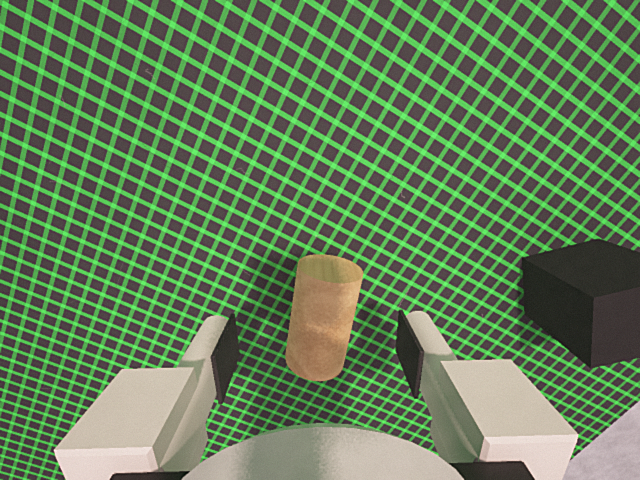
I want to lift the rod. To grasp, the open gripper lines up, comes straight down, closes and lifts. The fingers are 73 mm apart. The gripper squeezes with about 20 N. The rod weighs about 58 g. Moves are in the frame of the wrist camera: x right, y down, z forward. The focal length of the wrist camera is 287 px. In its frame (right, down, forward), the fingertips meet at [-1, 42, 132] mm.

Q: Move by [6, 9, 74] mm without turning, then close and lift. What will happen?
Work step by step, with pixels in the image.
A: Open fingertips: [276, 312] and [377, 310]
Their height above the table: 9 mm
Way in: clear.
The fingers overlap it by 33 mm from their tips.
Width at the pads: 43 mm
Once gripped, the pads press on it about 5° from head-on.
Weight: about 58 g
Center of mass: [322, 315], 5 mm horizontally from the middle of where it's gripped
The pads can hold that.
Answer: It's held firmly, and lifts cleanly.
